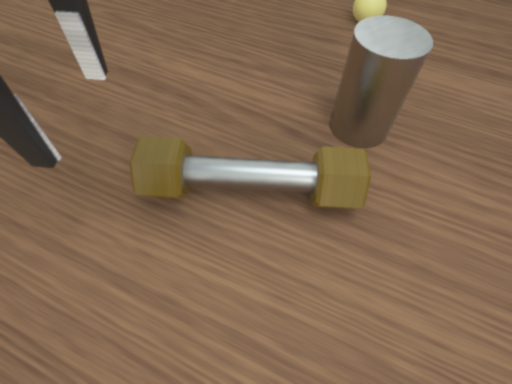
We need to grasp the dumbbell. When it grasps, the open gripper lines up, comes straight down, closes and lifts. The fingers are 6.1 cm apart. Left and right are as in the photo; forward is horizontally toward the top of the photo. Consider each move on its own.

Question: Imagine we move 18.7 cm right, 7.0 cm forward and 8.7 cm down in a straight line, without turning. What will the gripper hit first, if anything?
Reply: The dumbbell

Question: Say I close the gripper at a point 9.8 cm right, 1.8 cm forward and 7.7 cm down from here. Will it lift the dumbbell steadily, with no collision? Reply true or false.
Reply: true

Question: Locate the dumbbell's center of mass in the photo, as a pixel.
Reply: (250, 173)

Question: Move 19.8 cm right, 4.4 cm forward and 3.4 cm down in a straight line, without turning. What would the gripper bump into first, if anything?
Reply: The solid steel cylinder

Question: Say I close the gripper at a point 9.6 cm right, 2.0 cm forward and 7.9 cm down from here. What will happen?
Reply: It's held firmly, and lifts cleanly.
